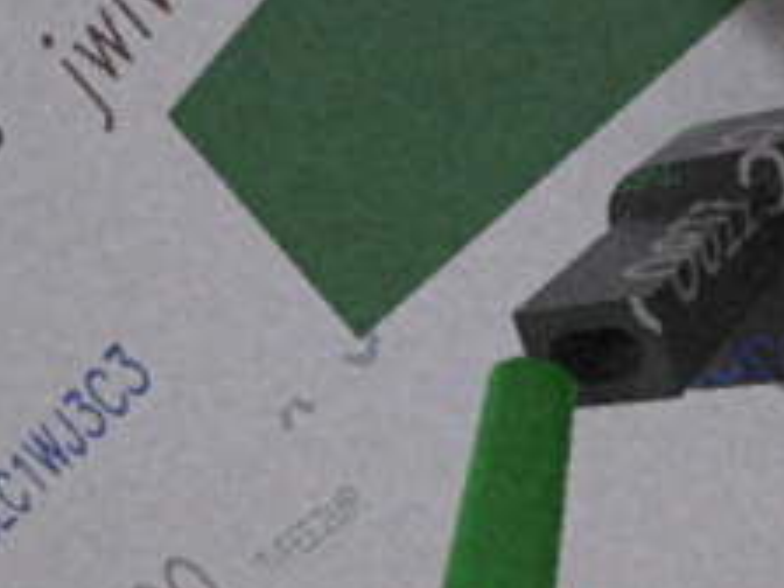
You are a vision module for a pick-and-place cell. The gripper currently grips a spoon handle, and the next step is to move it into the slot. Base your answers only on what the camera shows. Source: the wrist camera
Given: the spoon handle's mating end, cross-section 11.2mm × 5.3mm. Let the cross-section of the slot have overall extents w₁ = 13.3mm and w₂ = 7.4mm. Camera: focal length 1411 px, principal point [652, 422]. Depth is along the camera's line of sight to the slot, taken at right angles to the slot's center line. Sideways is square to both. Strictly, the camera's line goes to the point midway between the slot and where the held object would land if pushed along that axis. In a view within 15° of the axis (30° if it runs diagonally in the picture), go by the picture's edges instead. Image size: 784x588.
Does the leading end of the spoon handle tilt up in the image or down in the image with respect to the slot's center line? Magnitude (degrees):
up, 16°
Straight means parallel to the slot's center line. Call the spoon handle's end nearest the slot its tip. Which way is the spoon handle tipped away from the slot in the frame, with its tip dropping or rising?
rising
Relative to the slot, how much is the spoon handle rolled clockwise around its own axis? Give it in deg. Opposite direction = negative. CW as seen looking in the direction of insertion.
+28
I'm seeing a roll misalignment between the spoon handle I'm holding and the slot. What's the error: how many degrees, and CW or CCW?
28° CW
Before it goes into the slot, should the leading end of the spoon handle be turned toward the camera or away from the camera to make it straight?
toward
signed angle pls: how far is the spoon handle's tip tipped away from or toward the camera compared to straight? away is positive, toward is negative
+14°
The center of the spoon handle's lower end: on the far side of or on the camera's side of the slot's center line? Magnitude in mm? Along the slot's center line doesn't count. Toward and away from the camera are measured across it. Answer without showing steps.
far side, 6.1 mm
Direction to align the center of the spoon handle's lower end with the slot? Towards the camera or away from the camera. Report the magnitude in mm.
towards, 6.1 mm
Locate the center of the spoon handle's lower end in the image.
[534, 368]
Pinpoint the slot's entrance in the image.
[594, 355]
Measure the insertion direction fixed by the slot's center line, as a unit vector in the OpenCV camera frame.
[0.36, -0.45, 0.82]
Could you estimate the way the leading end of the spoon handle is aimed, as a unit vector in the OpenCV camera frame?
[0.00, -0.49, 0.87]
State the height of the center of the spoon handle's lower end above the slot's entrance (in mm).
2.8 mm
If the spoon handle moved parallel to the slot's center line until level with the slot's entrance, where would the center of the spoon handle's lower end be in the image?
[544, 359]
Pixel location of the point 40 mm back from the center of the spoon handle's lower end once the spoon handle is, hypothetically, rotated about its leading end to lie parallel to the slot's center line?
[371, 527]
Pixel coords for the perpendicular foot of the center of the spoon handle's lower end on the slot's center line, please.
[585, 365]
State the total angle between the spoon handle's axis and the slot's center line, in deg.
21°
